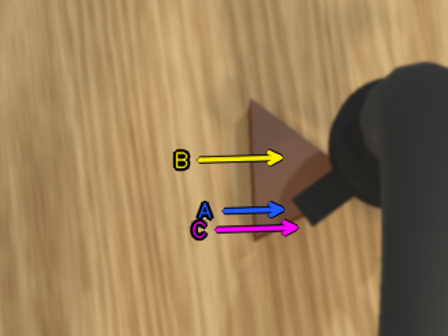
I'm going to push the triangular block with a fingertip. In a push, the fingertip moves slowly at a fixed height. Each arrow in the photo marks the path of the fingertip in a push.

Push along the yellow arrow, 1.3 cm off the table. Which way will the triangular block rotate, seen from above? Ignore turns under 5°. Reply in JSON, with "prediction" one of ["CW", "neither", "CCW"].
{"prediction": "CW"}
